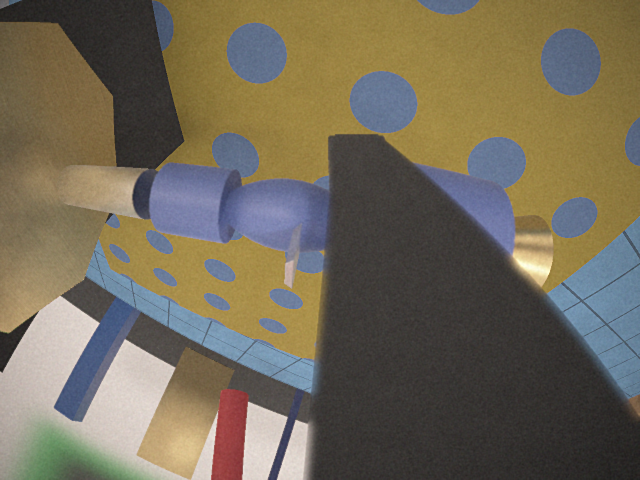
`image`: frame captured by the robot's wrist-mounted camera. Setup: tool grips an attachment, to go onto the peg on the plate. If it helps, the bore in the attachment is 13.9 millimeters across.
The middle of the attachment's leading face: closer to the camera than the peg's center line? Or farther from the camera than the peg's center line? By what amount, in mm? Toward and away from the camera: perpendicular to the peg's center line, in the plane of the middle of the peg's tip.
farther, 2 mm
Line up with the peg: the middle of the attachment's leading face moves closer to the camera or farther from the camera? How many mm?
closer, 2 mm
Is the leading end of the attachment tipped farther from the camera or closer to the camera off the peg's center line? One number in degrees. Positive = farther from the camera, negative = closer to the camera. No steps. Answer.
-11
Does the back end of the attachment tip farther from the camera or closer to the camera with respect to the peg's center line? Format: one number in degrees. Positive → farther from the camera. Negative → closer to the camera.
11
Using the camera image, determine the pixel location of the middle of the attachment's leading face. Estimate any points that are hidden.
(166, 197)
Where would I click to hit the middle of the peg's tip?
(149, 194)
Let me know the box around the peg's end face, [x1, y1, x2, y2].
[132, 169, 165, 219]
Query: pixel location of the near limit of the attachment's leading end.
(149, 195)
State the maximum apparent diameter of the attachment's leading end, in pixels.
71 px
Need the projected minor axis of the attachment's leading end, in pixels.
32 px
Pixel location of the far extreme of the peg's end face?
(164, 196)
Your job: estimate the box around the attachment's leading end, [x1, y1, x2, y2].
[148, 162, 182, 232]
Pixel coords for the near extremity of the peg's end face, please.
(132, 192)
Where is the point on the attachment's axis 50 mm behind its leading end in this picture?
(356, 225)
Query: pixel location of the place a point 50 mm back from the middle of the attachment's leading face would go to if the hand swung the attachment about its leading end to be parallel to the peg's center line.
(356, 225)
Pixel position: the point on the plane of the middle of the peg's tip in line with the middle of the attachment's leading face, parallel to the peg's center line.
(154, 195)
